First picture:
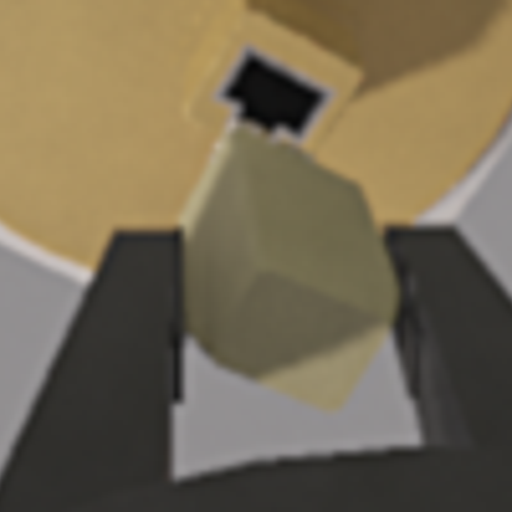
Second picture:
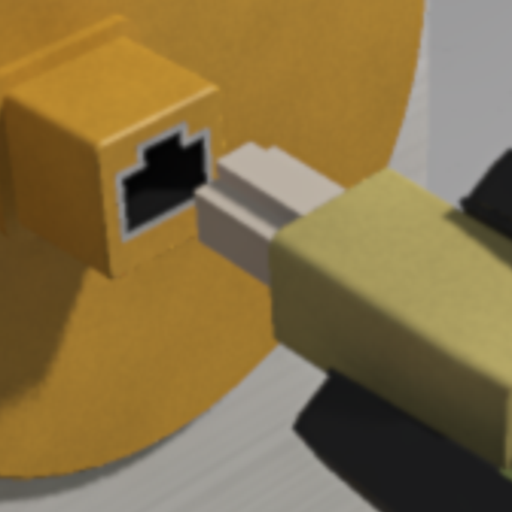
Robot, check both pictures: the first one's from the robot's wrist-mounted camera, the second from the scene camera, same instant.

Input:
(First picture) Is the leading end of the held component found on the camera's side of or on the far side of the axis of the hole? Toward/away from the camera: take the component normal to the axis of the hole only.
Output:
Far side
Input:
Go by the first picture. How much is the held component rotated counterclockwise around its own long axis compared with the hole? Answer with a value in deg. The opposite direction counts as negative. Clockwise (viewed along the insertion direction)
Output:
3
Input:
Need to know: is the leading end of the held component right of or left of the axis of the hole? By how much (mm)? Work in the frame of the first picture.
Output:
2.6 mm left
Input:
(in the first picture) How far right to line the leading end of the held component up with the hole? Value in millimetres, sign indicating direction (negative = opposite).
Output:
2.6
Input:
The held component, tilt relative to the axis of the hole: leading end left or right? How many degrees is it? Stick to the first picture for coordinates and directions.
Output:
2° left
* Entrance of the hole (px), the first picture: (274, 95)
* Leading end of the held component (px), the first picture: (261, 156)
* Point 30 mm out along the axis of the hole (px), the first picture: (287, 190)
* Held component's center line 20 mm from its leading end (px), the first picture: (275, 222)
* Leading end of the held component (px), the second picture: (234, 192)
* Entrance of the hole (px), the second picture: (165, 184)
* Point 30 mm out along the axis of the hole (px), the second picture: (353, 292)
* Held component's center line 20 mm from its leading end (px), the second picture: (362, 273)
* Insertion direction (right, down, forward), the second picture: [-0.71, -0.49, 0.50]
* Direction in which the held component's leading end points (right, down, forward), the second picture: [-0.70, -0.53, 0.48]
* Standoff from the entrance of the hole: 11.8 mm
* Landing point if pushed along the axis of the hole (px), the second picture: (162, 151)
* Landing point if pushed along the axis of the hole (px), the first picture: (258, 121)
